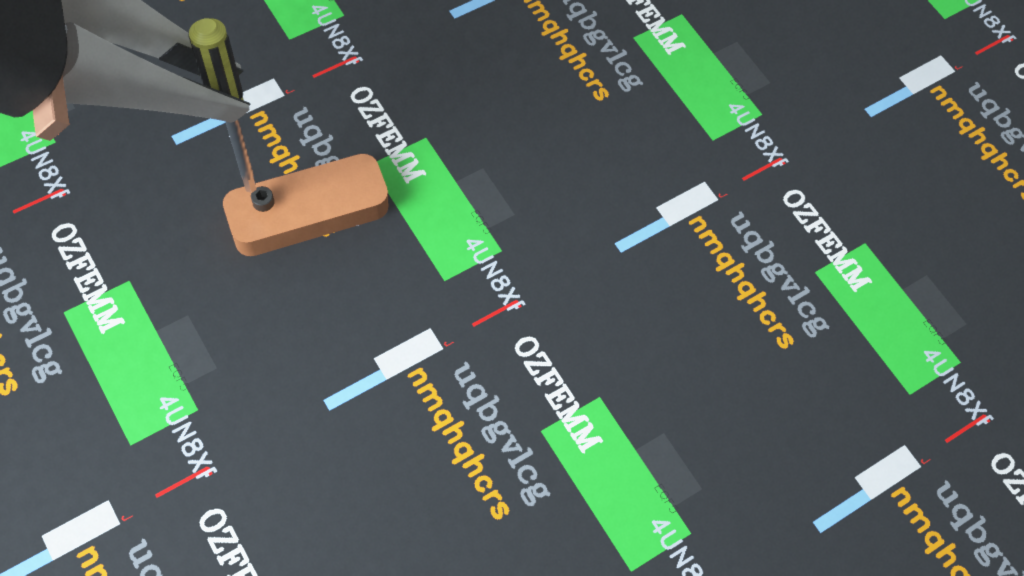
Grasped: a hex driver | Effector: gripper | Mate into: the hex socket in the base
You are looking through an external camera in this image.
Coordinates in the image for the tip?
(250, 188)
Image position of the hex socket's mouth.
(261, 195)
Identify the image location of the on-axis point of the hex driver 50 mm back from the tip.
(231, 118)
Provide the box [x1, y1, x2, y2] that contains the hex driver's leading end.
[245, 183, 256, 193]
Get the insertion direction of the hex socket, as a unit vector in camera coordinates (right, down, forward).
[-0.07, 0.41, 0.91]
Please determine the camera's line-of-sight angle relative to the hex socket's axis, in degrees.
30 degrees
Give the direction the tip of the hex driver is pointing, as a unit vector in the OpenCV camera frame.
[-0.03, 0.51, 0.86]
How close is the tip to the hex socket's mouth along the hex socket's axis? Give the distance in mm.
6.4 mm
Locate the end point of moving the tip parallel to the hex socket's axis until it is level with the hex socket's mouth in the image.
(252, 195)
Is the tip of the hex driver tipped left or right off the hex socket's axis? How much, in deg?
0 degrees
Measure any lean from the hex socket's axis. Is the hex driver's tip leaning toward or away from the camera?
It's leaning toward the camera.
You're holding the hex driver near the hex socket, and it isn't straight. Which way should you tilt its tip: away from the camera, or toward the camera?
away
